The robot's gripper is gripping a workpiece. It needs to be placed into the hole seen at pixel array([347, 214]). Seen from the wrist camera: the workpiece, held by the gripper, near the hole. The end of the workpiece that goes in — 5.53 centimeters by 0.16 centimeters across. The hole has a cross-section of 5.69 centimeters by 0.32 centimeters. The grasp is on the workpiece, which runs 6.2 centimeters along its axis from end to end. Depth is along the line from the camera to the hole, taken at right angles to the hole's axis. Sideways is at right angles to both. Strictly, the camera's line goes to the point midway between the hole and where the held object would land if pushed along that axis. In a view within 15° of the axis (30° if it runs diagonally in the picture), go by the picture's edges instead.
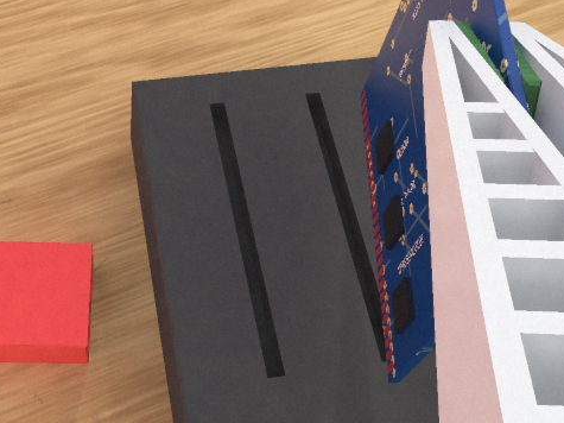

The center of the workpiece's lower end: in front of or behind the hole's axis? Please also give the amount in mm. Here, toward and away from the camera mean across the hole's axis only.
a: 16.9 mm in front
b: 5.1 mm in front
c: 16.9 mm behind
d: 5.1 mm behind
b

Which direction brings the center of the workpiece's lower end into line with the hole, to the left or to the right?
Left

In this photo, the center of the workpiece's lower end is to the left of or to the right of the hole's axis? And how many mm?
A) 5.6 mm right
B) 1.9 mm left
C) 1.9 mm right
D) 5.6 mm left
A

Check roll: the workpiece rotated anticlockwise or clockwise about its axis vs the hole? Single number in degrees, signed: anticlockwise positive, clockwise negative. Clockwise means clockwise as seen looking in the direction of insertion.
-11.2

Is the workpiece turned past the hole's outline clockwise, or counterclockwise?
clockwise

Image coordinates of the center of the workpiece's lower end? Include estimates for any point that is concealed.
(377, 226)

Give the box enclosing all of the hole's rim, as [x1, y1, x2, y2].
[305, 92, 399, 361]

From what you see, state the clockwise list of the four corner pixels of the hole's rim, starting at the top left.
(305, 93), (319, 92), (399, 359), (381, 361)

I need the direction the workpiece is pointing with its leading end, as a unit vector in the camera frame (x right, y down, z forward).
[-0.04, 0.56, 0.83]

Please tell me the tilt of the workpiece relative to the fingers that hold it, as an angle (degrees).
61.4°

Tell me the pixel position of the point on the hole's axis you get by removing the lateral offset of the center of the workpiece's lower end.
(360, 189)

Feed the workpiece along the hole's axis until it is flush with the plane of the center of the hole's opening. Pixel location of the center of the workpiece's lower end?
(362, 250)
